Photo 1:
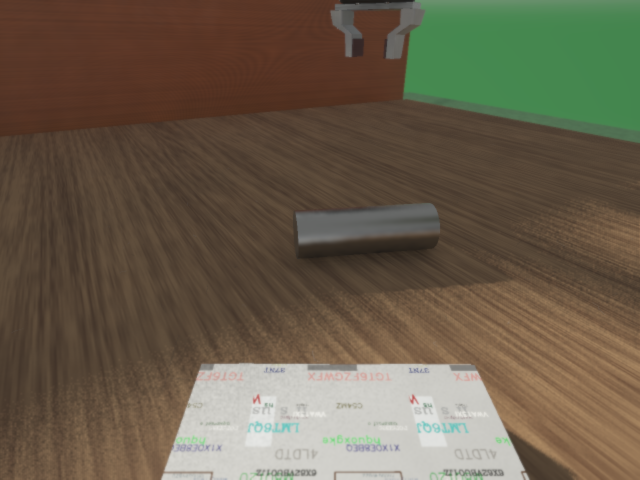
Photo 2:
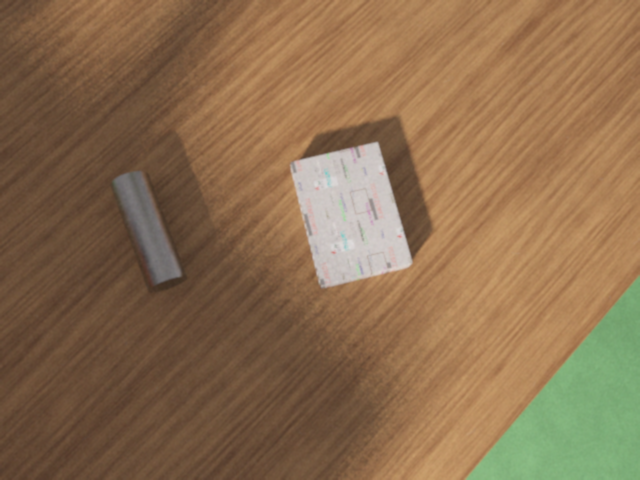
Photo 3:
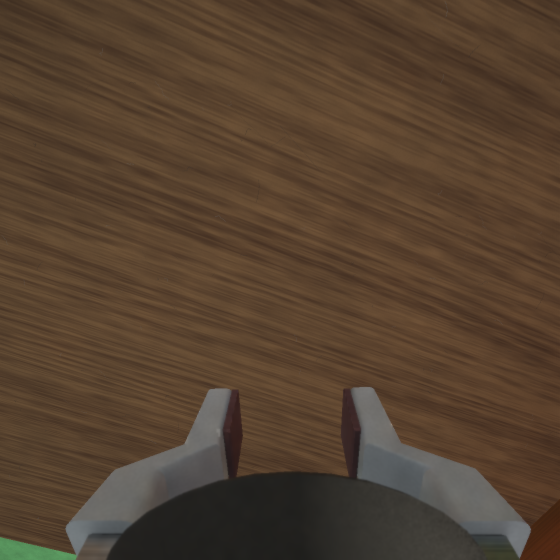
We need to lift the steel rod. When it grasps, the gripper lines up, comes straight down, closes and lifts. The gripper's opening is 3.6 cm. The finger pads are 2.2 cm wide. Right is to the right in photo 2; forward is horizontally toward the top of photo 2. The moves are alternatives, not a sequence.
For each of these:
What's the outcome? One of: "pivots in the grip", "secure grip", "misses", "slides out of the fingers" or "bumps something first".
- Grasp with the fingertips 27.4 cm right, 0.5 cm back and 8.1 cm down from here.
slides out of the fingers
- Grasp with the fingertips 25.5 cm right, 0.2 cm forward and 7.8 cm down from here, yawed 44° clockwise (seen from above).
slides out of the fingers
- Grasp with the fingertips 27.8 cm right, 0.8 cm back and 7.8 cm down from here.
slides out of the fingers
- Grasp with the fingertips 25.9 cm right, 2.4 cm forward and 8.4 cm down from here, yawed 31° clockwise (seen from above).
bumps something first
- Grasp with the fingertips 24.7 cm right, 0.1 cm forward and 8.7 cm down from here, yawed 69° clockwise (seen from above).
bumps something first
